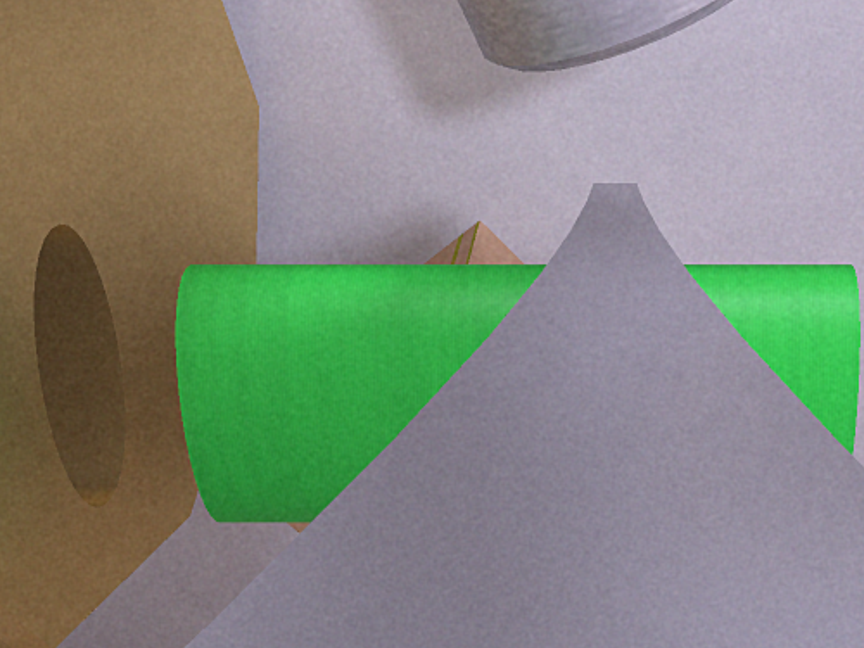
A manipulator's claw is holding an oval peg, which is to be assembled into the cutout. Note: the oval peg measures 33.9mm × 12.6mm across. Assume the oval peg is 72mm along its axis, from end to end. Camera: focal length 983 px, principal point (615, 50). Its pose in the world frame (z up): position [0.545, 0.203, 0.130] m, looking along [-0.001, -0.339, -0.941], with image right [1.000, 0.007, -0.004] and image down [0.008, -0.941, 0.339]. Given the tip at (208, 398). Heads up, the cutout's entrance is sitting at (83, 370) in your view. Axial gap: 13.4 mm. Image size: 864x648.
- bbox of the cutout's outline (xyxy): [33, 224, 125, 505]
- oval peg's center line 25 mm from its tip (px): (429, 398)
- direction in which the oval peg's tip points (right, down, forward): [-1.00, 0.00, 0.00]
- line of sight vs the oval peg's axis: 69°
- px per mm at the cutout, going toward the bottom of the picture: 9.6
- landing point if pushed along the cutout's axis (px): (89, 397)

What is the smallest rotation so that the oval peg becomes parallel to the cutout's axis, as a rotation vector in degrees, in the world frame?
[0, 0, 0]

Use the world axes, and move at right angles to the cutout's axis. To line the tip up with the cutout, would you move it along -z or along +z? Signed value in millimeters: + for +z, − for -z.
0.0

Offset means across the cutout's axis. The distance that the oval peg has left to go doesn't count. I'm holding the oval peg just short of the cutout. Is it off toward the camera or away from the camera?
It's off away from the camera.

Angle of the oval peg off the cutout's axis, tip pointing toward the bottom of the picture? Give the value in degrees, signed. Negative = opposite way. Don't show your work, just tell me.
0

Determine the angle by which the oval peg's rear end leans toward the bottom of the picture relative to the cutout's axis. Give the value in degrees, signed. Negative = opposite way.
0

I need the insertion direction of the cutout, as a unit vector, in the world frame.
[-1.00, -0.01, 0.00]
